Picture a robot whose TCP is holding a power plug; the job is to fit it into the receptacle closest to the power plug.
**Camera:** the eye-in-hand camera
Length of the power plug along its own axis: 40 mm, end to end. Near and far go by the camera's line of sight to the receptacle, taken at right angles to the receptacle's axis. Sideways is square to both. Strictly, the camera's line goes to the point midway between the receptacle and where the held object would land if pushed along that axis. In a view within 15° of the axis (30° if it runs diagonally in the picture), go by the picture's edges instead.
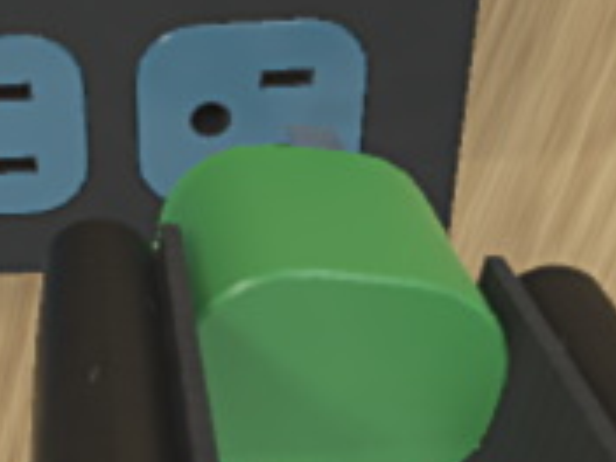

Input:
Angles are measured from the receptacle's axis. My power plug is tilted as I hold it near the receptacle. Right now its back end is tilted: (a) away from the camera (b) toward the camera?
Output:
b
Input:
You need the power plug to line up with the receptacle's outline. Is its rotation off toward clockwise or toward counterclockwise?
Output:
It's off toward clockwise.
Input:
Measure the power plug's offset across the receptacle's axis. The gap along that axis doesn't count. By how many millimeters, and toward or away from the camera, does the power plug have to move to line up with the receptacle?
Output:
1.5 mm toward the camera.
